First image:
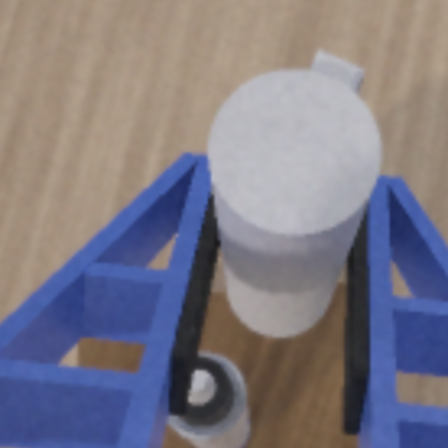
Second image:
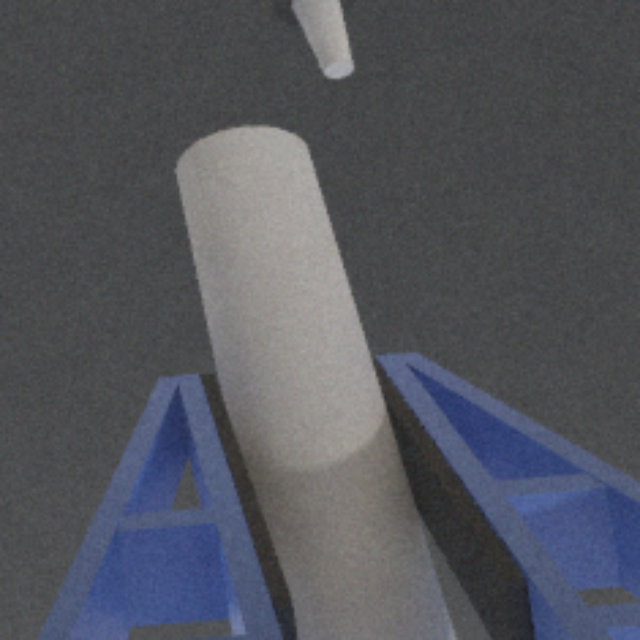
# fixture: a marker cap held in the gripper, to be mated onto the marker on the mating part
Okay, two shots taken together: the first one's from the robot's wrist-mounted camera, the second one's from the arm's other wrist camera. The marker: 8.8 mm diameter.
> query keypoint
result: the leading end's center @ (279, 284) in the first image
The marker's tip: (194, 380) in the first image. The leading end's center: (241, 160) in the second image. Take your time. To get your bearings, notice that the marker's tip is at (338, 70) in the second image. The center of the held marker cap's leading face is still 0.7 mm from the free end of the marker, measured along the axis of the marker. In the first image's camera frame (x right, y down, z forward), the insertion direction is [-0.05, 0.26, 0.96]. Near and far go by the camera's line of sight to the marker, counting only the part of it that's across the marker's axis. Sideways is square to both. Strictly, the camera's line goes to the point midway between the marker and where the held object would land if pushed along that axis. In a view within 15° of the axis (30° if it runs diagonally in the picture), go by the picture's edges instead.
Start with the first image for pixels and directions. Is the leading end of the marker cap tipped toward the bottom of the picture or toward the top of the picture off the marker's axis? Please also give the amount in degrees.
0°
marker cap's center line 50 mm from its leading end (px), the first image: (292, 170)

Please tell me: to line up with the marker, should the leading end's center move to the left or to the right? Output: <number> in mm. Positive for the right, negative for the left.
-10

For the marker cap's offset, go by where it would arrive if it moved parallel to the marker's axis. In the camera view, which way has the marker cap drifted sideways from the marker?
To the right
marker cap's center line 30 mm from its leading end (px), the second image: (324, 488)
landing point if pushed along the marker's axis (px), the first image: (279, 285)
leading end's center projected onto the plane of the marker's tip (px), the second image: (239, 154)

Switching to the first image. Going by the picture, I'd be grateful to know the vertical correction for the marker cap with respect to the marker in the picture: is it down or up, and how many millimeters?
Down, 12 mm

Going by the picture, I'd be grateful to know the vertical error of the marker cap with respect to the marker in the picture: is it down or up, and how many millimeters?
Up, 12 mm

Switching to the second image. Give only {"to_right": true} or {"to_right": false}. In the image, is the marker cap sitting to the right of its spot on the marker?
{"to_right": false}
